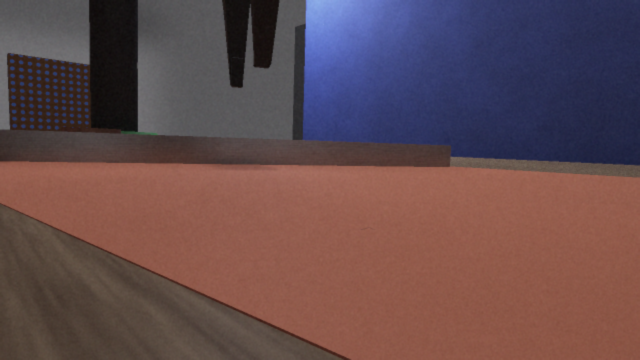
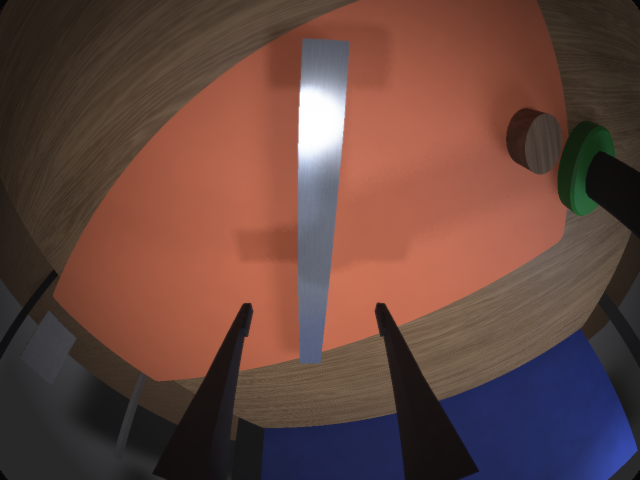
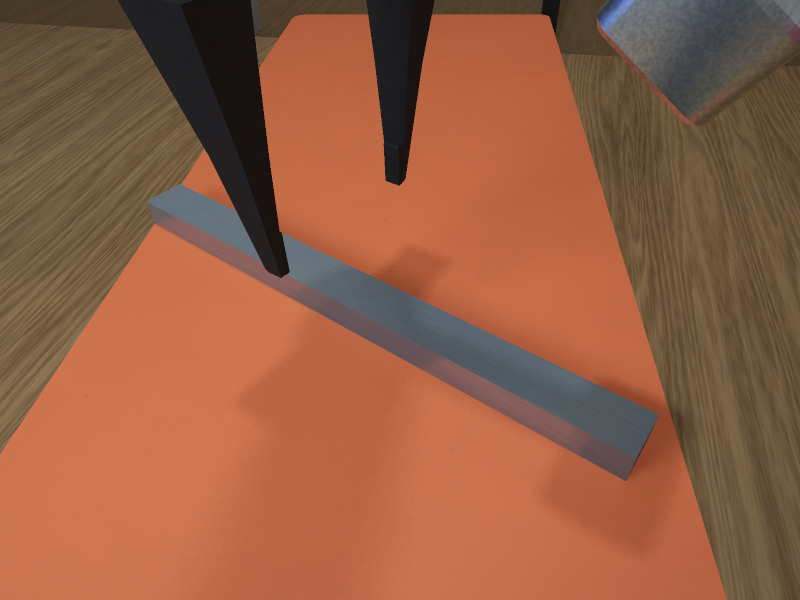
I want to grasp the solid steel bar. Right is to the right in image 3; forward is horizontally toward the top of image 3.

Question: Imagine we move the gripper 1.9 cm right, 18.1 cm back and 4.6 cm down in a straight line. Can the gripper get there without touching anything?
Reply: No.
